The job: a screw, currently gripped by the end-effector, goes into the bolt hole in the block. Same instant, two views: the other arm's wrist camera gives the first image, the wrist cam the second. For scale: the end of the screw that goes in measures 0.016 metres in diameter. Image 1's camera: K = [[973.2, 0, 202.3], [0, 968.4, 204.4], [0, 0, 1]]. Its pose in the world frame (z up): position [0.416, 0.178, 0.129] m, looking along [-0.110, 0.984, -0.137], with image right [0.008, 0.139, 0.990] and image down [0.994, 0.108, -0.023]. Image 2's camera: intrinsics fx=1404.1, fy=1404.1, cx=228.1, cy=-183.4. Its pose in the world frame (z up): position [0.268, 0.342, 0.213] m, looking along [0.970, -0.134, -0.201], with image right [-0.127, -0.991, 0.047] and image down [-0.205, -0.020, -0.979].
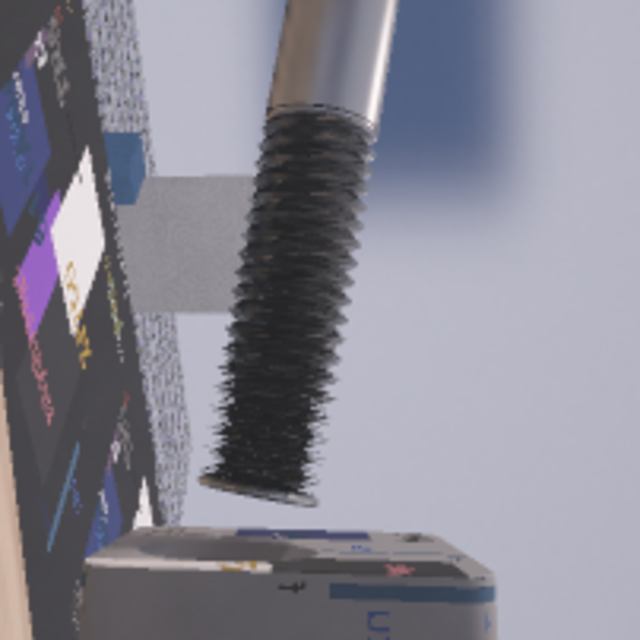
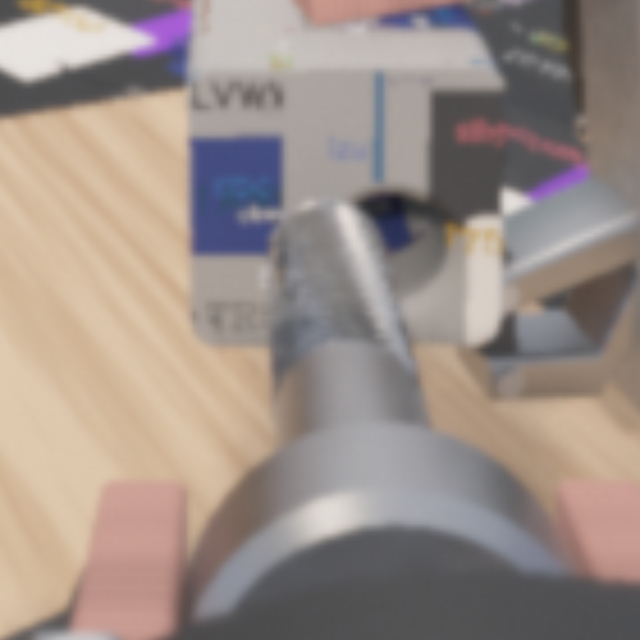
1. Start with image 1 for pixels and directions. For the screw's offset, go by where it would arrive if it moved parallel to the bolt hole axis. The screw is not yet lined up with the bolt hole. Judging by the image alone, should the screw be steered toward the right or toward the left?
Toward the left
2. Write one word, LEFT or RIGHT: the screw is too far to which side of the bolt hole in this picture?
RIGHT
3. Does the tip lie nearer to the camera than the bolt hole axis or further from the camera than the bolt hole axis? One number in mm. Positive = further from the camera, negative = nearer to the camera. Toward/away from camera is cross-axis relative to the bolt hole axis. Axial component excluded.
9
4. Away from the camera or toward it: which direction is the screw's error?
Away from the camera.
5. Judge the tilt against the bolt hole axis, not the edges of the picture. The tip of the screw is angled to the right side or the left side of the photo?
It is angled to the left side.
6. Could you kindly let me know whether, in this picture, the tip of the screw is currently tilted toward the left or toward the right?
The tip is tilted toward the left.
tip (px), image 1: (257, 495)
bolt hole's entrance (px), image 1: (227, 550)
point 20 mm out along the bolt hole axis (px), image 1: (229, 374)
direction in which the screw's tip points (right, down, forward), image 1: [-0.19, 0.95, -0.23]
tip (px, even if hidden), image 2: (325, 253)
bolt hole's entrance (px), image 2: (390, 253)
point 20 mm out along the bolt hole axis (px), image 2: (409, 332)
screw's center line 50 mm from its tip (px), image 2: (350, 420)
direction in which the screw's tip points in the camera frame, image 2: [0.02, -0.02, 1.00]
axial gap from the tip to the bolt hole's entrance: 6 mm
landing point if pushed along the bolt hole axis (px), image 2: (322, 234)
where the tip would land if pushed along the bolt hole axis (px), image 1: (256, 542)
